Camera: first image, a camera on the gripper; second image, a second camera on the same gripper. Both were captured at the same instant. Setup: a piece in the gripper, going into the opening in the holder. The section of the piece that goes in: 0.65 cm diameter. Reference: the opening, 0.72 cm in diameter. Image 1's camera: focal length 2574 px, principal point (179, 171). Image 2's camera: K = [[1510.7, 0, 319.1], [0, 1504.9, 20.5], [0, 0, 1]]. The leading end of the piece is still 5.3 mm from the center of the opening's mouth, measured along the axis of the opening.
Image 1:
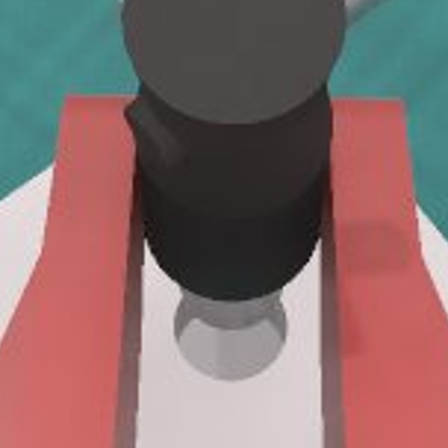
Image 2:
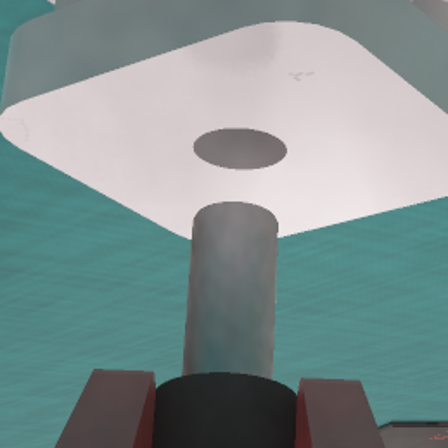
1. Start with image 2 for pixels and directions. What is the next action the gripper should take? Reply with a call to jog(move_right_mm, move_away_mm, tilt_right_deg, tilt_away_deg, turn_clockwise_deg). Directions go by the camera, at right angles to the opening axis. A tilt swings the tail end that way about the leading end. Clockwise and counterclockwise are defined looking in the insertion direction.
jog(0.0, -1.3, 0, 3, 0)
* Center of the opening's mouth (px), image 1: (230, 326)
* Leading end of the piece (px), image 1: (231, 280)
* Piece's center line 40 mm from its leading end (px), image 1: (233, 52)
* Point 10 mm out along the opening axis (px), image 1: (230, 277)
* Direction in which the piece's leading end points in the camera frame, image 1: [0.02, 0.31, 0.95]
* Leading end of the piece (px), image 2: (235, 219)
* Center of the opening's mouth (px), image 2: (240, 149)
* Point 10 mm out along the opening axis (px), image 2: (233, 271)
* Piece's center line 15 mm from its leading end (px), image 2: (225, 412)
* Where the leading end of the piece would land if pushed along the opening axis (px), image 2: (239, 156)
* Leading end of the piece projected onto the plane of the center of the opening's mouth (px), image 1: (231, 306)
